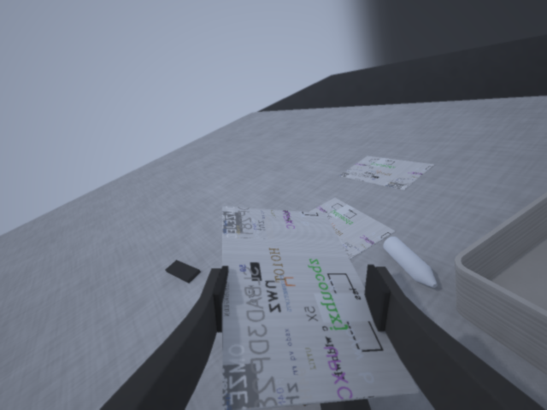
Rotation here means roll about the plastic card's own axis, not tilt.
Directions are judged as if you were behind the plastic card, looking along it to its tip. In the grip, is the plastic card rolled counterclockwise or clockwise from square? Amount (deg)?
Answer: 12 deg clockwise
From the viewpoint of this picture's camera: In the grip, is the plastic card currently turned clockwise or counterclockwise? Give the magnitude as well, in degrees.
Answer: 12 deg clockwise
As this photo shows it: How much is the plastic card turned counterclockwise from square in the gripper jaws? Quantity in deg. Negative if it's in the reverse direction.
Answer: -12
